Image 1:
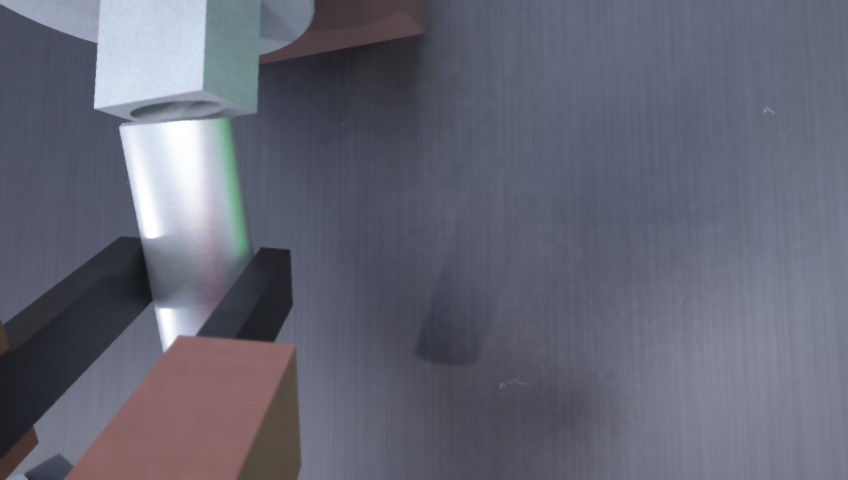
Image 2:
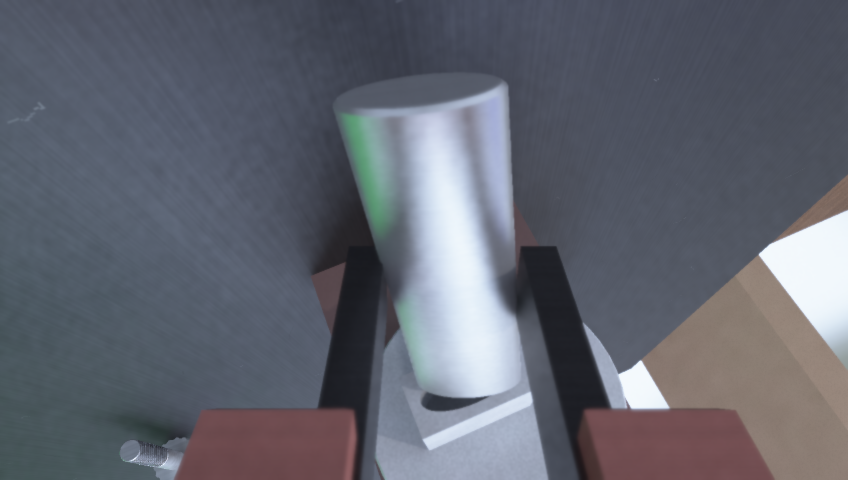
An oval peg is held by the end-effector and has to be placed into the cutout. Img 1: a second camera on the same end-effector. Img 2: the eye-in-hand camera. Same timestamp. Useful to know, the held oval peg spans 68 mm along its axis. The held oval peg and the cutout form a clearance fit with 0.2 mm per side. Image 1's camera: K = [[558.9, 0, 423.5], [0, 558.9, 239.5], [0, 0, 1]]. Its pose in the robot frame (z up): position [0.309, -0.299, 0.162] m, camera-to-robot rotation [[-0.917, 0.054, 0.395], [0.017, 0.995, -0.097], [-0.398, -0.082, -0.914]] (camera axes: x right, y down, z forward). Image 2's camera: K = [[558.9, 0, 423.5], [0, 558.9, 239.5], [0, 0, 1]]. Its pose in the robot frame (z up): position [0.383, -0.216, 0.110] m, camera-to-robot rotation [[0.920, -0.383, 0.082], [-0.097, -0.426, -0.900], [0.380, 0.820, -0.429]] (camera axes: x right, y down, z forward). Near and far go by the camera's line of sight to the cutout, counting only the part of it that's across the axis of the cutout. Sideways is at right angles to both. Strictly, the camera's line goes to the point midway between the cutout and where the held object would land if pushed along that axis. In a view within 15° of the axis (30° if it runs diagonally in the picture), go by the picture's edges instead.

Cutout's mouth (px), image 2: (468, 382)
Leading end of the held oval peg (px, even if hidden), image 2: (468, 380)
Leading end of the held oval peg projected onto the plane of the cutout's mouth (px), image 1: (176, 111)
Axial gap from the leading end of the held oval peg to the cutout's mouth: 1 mm
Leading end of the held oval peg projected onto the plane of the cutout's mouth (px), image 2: (468, 381)

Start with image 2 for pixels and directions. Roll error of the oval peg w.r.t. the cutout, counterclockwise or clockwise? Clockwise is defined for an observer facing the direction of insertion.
Clockwise

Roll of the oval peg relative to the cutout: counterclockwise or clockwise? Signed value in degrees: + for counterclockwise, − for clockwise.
-23
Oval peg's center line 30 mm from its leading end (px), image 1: (202, 274)

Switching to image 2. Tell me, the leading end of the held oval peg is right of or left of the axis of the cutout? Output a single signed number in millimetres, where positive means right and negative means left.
0
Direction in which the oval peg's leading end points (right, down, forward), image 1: [-0.08, -0.97, -0.22]
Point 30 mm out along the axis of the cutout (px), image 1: (168, 272)

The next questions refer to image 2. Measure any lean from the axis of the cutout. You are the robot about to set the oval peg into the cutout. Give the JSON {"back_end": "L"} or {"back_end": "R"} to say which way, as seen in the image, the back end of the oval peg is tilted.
{"back_end": "L"}

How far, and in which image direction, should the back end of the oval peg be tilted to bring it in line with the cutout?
5° to the right
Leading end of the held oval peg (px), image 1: (176, 118)

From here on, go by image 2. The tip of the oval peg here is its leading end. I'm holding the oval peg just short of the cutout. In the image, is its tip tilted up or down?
Down

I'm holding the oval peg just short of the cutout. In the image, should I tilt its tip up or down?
Up
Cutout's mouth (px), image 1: (176, 110)
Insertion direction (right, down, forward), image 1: [0.01, -1.00, 0.09]

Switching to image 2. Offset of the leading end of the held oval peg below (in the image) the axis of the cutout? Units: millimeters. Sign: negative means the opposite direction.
0
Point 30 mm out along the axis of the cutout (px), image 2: (468, 343)
